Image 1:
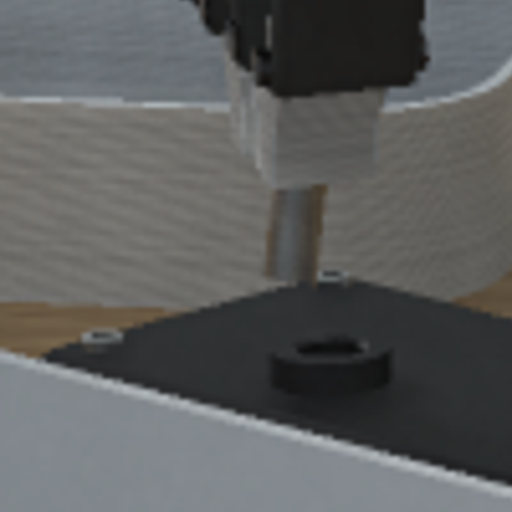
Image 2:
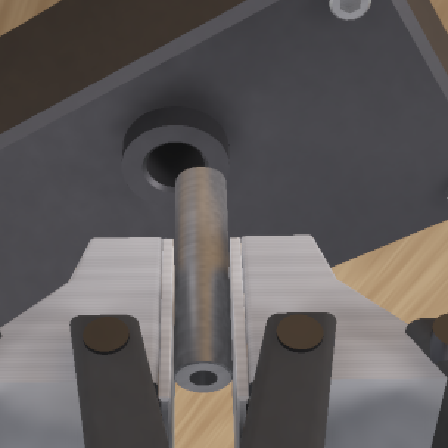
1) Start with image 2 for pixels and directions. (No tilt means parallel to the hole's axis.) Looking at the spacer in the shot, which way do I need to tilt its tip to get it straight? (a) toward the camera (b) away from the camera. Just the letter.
b
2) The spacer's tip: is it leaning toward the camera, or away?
toward
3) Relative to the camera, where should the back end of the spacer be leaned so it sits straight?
Toward the camera
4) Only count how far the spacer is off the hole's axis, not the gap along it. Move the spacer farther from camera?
Yes
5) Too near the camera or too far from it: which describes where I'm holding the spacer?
Too near the camera.
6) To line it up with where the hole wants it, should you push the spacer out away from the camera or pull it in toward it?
Push out
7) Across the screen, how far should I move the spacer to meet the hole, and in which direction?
3.3 mm to the left
